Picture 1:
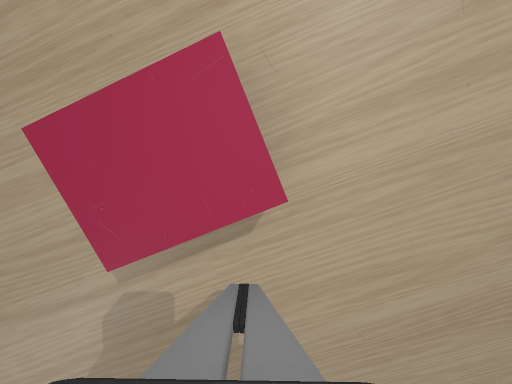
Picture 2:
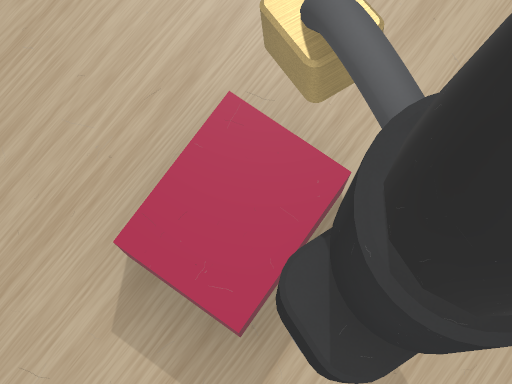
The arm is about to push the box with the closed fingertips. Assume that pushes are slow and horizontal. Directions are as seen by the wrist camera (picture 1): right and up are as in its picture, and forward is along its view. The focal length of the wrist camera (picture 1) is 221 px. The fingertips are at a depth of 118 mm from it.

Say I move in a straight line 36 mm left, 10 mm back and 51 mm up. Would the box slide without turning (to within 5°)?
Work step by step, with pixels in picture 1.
The push goes from [244, 287] to [170, 192].
In picture 1, it goes mostly up.
The center of mass is at [174, 162]. Projected to the push's height, it's at [170, 163].
The push's line passes left of the center of mass.
Pushing up, left of the center of mass, turns it clockwise.
Answer: No.

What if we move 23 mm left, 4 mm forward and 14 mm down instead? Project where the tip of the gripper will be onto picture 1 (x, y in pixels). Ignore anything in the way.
[202, 309]
